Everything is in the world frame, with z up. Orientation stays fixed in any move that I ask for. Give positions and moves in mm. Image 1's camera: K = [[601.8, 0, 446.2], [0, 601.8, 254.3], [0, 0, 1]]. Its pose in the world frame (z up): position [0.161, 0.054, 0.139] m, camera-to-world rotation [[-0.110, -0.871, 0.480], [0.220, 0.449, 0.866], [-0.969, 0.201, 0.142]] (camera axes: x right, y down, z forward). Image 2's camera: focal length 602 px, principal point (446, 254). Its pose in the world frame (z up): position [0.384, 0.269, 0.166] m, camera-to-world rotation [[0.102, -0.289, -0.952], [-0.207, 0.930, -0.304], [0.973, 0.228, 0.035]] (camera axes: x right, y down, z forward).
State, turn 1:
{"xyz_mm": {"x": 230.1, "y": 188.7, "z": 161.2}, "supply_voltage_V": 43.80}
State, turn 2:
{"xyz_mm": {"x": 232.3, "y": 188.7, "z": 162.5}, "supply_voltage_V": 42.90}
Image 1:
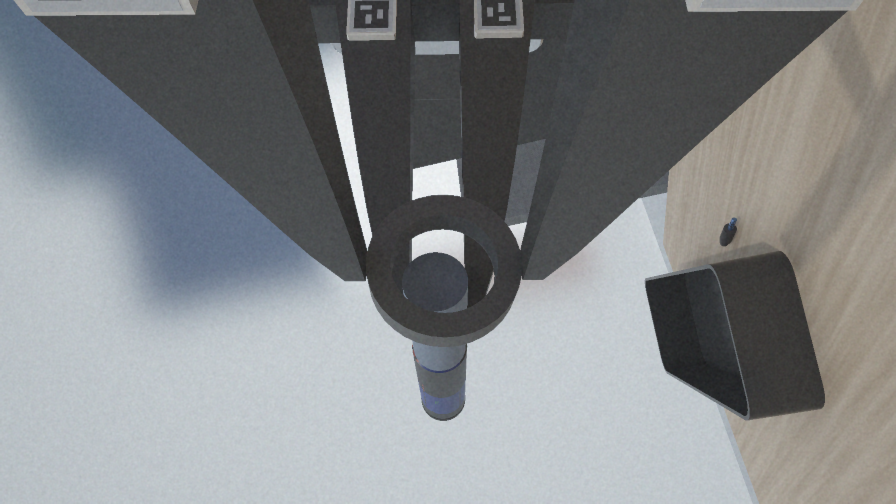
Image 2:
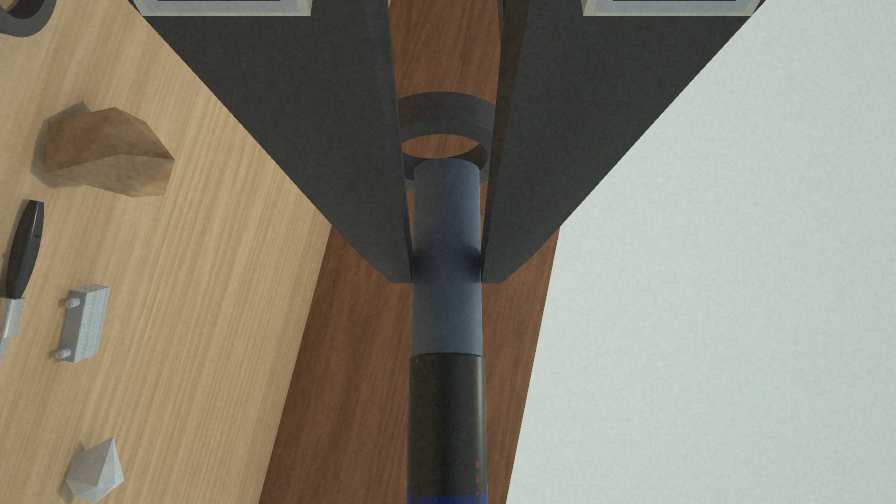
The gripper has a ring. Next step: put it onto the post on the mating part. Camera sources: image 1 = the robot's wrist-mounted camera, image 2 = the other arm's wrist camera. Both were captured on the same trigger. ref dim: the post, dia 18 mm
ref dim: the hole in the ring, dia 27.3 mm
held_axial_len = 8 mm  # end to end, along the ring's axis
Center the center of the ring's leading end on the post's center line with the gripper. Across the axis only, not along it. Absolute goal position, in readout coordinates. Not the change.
{"x": 232.5, "y": 188.2, "z": 164.7}
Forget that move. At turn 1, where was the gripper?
{"x": 230.1, "y": 188.7, "z": 161.2}
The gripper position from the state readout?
{"x": 232.3, "y": 188.7, "z": 162.5}
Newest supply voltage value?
42.90 V
